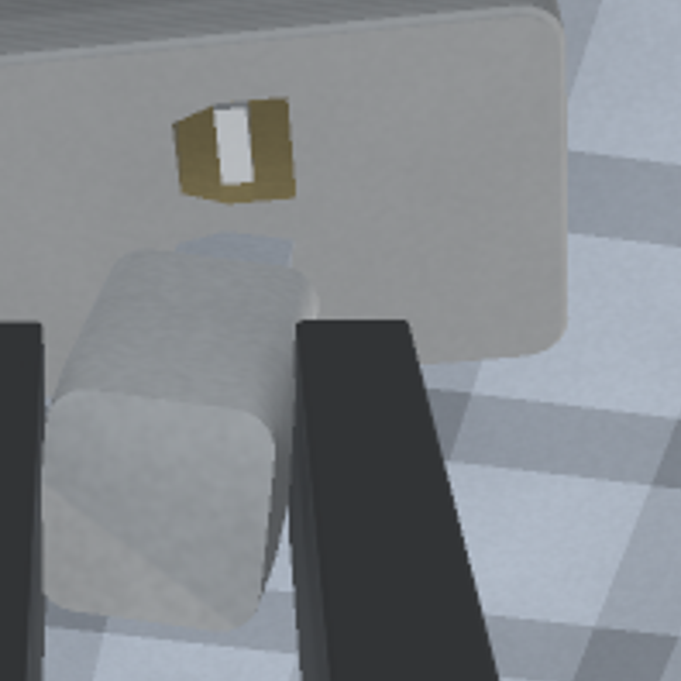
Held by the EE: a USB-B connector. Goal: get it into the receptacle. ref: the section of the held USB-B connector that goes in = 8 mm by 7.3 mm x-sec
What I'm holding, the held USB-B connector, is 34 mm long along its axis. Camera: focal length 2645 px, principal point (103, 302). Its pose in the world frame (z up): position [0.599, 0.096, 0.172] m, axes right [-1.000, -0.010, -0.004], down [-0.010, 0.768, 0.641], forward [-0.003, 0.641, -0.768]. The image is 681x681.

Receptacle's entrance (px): (234, 153)
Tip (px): (231, 290)
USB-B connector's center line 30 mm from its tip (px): (164, 480)
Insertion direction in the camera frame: [0.00, -0.64, 0.77]
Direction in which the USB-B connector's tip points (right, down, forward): [0.16, -0.34, 0.93]
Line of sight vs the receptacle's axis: 37°
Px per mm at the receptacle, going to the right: 14.5
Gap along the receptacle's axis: 17.1 mm
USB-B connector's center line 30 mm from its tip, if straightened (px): (249, 639)

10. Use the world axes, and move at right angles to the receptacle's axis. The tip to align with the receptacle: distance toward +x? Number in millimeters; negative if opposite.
-0.8

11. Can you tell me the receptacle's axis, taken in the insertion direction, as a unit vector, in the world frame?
[0.00, 0.00, -1.00]

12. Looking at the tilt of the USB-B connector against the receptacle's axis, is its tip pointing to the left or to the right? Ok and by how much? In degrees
Right, 8°

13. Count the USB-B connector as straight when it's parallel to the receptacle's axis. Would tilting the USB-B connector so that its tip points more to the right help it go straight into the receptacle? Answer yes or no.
no

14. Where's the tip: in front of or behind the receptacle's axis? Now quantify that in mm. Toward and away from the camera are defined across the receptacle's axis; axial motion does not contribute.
In front, 1.9 mm

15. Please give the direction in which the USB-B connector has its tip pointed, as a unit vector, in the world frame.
[-0.16, 0.33, -0.93]

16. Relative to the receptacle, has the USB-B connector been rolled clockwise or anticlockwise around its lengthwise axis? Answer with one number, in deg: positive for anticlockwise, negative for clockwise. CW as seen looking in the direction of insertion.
-9

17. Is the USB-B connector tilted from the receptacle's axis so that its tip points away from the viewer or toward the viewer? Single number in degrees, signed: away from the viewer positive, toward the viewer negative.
20

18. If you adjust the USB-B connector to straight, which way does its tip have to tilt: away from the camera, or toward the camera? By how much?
Toward the camera, 20 degrees
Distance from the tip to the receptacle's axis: 2.0 mm
